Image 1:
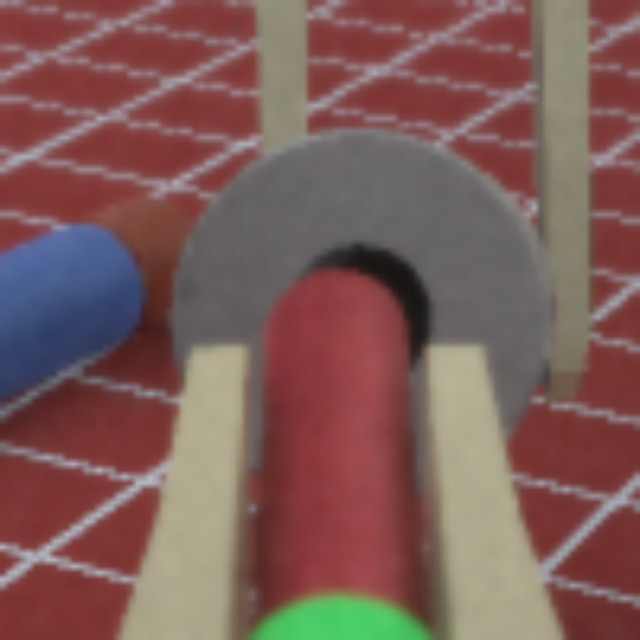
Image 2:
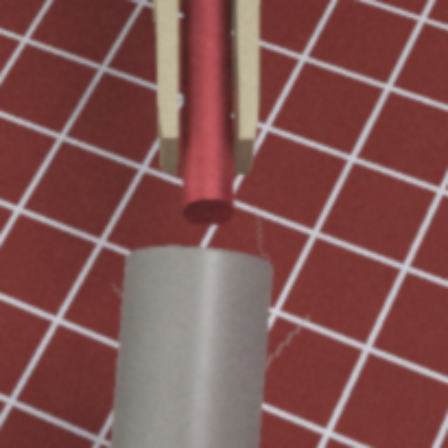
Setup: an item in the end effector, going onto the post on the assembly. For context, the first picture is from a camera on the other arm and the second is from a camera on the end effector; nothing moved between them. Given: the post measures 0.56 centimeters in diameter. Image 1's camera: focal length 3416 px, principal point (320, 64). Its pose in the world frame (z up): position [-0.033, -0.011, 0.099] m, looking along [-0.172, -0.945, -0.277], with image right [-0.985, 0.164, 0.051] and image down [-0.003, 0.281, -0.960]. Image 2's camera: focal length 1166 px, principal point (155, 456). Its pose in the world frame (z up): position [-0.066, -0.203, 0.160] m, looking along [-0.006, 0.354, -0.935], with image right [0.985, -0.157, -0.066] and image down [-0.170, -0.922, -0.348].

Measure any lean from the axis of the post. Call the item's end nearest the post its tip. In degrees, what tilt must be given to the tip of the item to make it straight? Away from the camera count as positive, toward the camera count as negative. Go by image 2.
+18°
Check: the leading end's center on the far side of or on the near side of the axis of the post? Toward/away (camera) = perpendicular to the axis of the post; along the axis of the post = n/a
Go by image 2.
far side
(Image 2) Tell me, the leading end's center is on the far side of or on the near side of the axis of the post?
far side
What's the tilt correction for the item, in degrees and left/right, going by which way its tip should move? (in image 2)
5° left
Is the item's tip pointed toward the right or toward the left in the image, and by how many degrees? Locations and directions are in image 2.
Toward the right, 5°
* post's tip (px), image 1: (336, 337)
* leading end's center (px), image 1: (359, 317)
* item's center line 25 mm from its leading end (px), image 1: (394, 307)
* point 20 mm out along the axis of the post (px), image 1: (335, 190)
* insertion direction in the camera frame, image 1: [0.00, 0.25, -0.97]
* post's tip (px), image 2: (208, 212)
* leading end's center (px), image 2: (199, 261)
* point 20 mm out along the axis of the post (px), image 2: (209, 385)
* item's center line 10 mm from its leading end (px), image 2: (191, 355)
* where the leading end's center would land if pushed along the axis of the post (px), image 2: (199, 217)
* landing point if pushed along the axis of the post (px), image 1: (360, 361)
